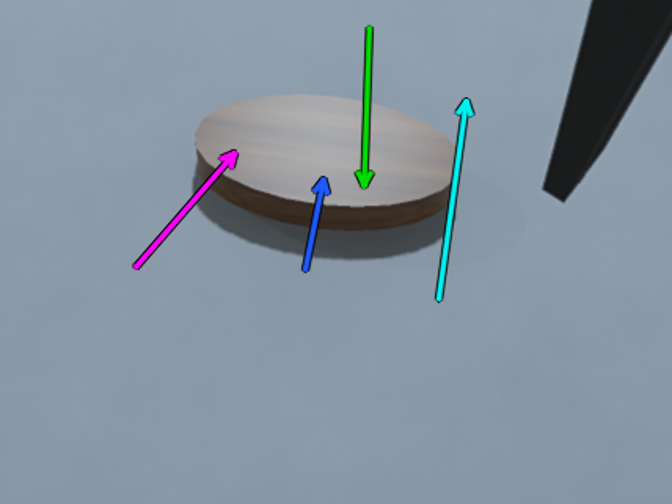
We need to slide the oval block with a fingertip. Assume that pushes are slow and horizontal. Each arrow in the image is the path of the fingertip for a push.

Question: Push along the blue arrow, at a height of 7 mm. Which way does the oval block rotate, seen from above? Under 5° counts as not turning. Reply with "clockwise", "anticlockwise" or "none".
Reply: none
